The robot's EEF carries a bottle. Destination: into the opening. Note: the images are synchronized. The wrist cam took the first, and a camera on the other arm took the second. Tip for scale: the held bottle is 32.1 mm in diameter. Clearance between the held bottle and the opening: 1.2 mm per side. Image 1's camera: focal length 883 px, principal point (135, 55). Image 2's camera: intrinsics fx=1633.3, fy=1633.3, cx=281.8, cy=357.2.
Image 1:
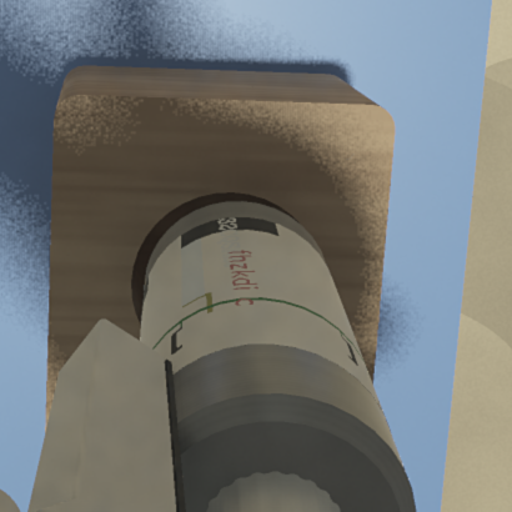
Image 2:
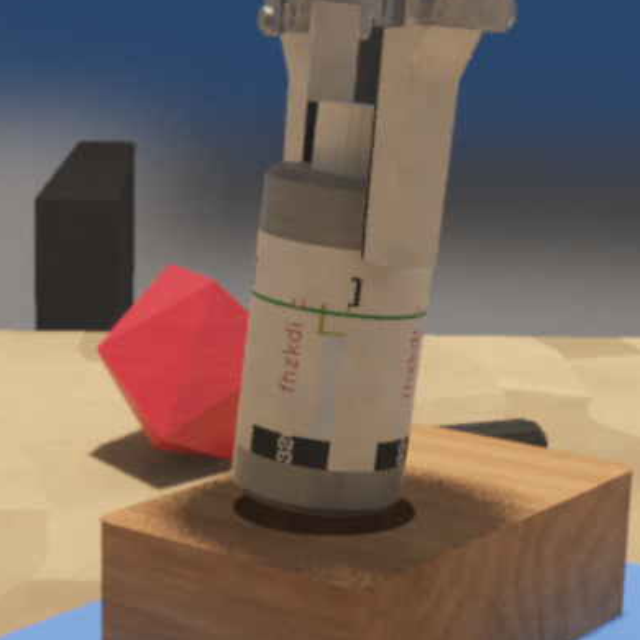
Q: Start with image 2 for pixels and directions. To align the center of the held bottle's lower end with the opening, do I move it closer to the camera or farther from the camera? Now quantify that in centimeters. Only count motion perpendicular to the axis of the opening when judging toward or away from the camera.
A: 0.06 cm farther
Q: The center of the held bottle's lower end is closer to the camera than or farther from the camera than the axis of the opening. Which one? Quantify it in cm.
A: 0.06 cm closer
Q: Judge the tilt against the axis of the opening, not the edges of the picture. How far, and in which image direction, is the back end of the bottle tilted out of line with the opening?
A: 5° to the right
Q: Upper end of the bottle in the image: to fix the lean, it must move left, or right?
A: left
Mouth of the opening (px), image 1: (226, 284)
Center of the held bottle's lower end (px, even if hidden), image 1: (235, 283)
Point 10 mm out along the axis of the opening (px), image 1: (234, 308)
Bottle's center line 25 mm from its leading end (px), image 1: (246, 359)
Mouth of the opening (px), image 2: (324, 508)
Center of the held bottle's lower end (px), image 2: (314, 493)
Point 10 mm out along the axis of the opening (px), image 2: (325, 456)
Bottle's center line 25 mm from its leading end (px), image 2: (331, 364)
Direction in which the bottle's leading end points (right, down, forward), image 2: [-0.12, 0.97, 0.19]
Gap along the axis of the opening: 0.29 cm
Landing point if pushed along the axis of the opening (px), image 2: (314, 508)
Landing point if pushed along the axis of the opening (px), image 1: (233, 276)
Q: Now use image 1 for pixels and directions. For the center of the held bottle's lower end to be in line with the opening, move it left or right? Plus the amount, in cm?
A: 0.16 cm left
